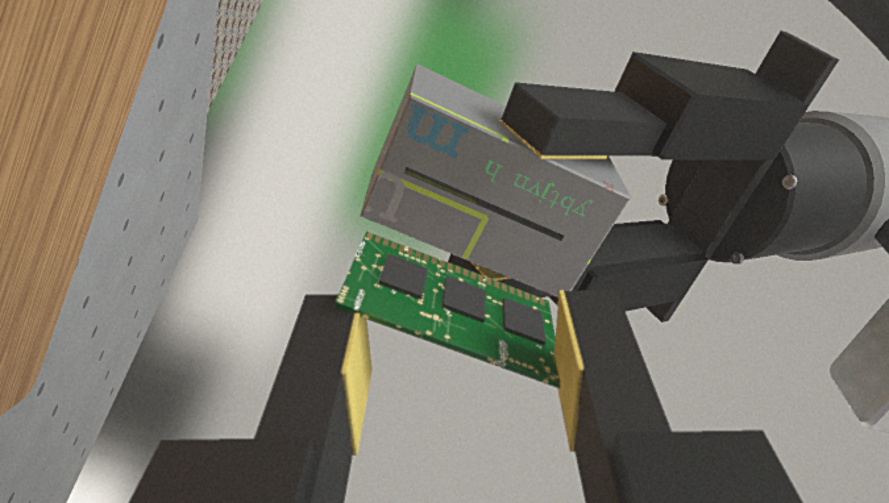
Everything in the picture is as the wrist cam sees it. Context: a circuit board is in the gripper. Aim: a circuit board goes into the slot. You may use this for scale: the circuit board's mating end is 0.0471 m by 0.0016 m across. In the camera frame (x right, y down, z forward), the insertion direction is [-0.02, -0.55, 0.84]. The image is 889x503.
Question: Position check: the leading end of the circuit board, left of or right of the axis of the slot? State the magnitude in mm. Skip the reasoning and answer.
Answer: left, 7.9 mm

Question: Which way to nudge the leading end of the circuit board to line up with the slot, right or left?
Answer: right

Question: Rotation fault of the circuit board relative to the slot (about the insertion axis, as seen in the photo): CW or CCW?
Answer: CCW

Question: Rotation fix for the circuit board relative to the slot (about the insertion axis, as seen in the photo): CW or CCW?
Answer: CW

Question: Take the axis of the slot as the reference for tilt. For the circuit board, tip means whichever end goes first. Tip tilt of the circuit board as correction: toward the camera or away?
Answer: As correction, the tip should be tilted 5° toward the camera.

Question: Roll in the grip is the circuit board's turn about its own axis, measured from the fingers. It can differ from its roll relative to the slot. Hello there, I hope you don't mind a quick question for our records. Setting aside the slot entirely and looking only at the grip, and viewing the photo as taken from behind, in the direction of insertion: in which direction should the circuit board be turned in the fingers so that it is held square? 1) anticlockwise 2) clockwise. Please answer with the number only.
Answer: 1

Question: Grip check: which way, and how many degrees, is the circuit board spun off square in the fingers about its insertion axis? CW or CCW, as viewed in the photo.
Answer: CW 23°

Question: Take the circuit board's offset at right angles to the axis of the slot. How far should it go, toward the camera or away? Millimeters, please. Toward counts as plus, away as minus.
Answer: +4.4 mm

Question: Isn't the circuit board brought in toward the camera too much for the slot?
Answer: No
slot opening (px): (486, 205)
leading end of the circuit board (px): (458, 269)
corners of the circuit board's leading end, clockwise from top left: (368, 231), (547, 299), (544, 305), (366, 237)
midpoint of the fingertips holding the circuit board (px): (462, 330)
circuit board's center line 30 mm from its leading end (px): (453, 329)
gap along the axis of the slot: 26.8 mm
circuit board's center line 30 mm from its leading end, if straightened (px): (459, 340)
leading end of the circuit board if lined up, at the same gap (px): (490, 251)
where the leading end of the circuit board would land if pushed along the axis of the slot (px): (458, 221)
